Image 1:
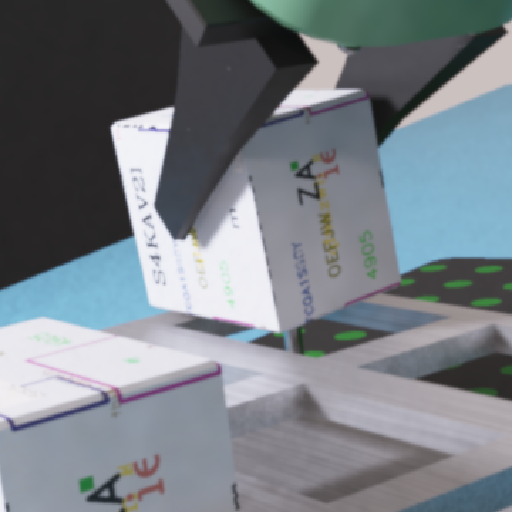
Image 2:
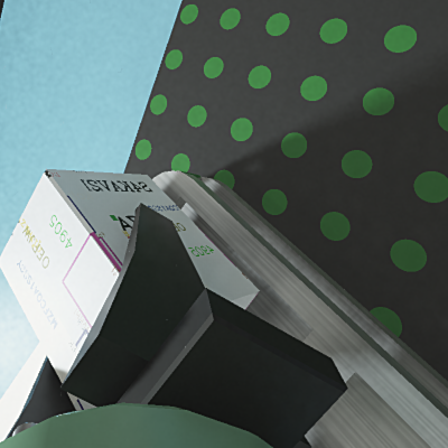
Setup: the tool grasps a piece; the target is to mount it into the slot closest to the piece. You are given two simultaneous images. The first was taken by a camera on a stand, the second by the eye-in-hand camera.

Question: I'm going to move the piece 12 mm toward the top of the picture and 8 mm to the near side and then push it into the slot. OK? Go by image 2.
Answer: Not yet. That move goes the wrong way. Swing the piece's back end 3 deg toward the top of the picture and 4 deg to the near side, pivoting on its leading end. Shift the piece 12 mm toward the bottom of the picture and 8 mm to the near side. Then guide it straight in.
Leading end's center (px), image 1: (272, 297)
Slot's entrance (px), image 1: (307, 321)
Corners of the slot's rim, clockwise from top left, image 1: (171, 325), (300, 291), (452, 316), (316, 358)
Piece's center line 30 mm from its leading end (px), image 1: (250, 182)
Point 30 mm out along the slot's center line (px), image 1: (293, 201)
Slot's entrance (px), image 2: (203, 299)
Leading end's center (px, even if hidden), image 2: (171, 266)
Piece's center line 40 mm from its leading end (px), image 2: (87, 282)
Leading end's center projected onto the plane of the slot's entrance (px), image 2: (177, 266)
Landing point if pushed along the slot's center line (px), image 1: (274, 313)
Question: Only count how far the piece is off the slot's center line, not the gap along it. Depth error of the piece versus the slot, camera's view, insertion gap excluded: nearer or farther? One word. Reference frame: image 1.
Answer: farther
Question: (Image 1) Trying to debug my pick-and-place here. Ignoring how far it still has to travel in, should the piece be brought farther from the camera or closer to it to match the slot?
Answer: Closer
